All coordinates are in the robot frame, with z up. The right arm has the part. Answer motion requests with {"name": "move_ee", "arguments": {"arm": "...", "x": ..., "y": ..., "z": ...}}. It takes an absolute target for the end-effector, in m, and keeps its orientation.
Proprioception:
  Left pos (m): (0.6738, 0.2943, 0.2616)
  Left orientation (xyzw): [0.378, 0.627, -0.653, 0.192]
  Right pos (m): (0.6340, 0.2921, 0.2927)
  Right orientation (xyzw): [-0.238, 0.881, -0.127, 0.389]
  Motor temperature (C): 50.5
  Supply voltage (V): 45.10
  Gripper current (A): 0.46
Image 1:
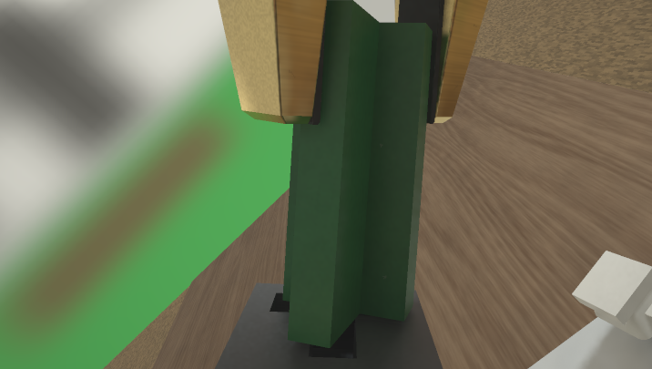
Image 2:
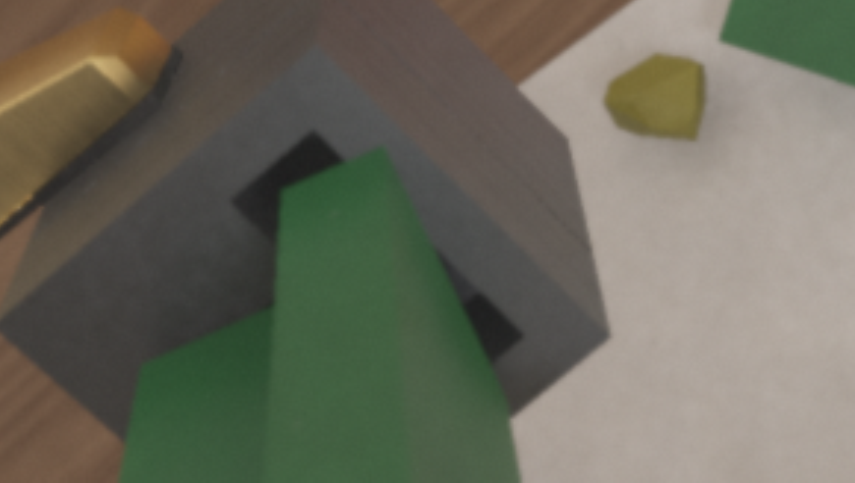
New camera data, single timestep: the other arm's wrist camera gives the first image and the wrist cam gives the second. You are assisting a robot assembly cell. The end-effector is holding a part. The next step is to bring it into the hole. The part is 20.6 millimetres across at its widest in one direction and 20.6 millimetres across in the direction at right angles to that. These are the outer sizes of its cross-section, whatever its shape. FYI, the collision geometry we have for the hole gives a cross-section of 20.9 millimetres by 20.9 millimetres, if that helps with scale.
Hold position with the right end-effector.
{"name": "move_ee", "arguments": {"arm": "right", "x": 0.6340, "y": 0.2921, "z": 0.2927}}
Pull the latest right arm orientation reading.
[-0.238, 0.881, -0.127, 0.389]
